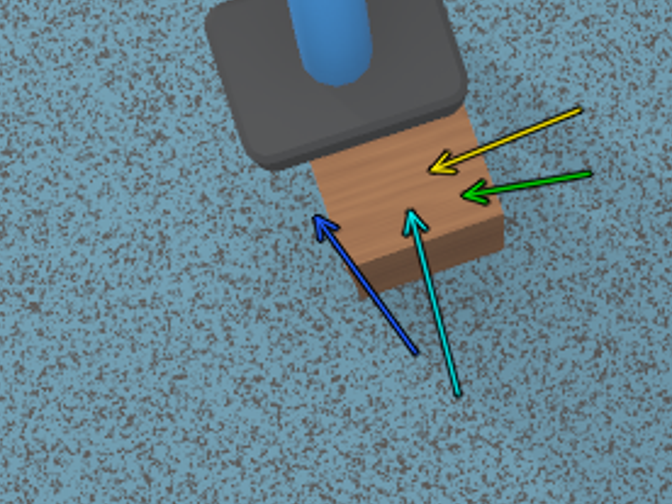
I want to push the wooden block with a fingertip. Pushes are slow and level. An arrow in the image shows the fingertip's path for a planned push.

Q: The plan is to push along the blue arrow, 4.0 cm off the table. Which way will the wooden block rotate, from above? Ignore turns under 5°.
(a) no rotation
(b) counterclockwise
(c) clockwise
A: c
